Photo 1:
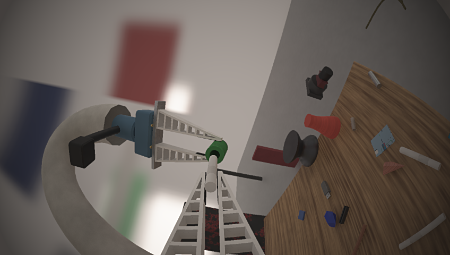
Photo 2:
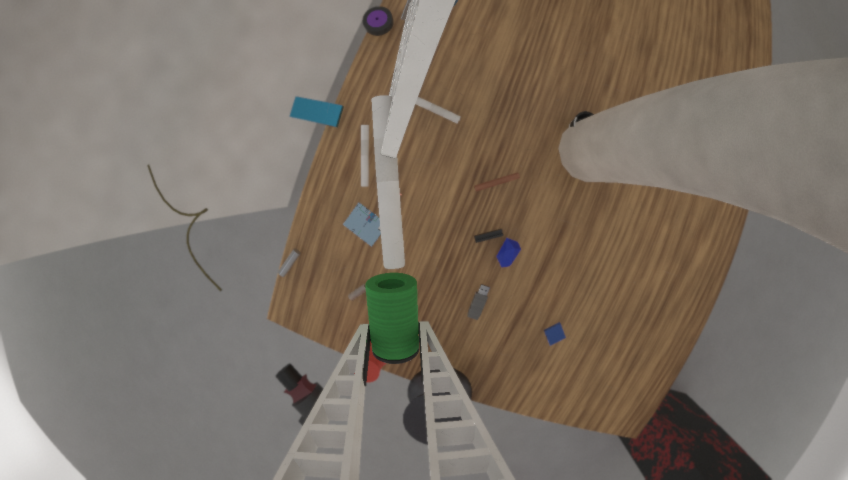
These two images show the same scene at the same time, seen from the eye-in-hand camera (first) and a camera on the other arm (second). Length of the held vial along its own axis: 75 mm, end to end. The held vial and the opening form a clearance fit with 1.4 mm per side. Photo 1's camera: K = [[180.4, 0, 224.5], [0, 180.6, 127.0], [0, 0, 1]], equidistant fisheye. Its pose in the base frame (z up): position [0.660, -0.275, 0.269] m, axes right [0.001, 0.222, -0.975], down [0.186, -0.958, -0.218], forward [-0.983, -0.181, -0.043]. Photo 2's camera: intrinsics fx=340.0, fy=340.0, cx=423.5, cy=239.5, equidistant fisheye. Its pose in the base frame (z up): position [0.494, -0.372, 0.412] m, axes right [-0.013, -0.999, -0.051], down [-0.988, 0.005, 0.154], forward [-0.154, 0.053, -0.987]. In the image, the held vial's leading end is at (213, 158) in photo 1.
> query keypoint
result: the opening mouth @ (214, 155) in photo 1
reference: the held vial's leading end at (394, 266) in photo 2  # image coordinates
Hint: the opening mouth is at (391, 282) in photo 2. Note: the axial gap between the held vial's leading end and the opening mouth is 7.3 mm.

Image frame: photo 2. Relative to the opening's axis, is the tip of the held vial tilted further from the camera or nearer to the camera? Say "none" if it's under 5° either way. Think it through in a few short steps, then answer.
If it were straight, the held vial would be seen about 69° from end-on
It's seen about 78° from end-on
Its rear end leans 78 - 69 = 9° further from the camera, so its tip points nearer to the camera
Final answer: nearer

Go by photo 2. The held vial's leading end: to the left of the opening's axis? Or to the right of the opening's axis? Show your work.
Tip at (394, 266), opening at (391, 282)
Gap along the axis ≈ 7.3 mm
Pushed straight in, it lands at (395, 281)
Its miss has a component of 4.4 px to the right
Scale that way ≈ 2.2 px/mm
Offset = 4.4 / 2.2 = 2.0 mm
Final answer: right
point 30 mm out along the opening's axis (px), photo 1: (209, 163)
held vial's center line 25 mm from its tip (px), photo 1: (212, 165)
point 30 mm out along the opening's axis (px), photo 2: (387, 217)
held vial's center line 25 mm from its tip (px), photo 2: (389, 210)
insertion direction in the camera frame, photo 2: [0.02, 0.96, 0.29]
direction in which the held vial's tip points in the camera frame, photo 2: [0.07, 0.99, 0.13]
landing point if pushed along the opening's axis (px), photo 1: (214, 156)
